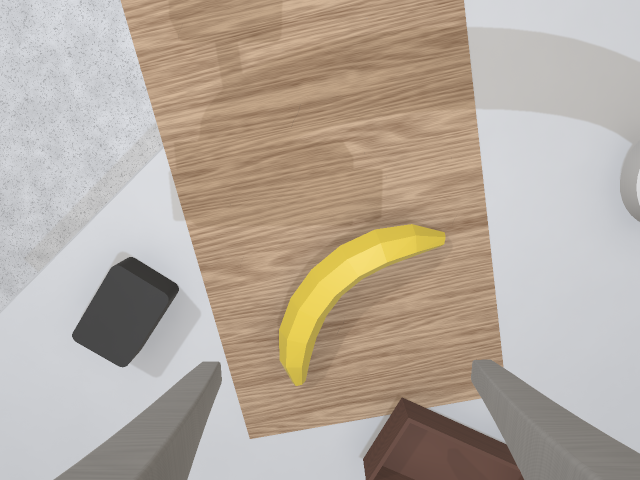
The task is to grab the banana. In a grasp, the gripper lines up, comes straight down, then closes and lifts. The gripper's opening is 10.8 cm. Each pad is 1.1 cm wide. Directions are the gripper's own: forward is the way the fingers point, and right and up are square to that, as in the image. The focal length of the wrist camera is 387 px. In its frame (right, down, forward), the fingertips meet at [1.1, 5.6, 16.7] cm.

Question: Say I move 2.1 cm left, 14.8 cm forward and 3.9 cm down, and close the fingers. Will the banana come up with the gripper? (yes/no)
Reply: no
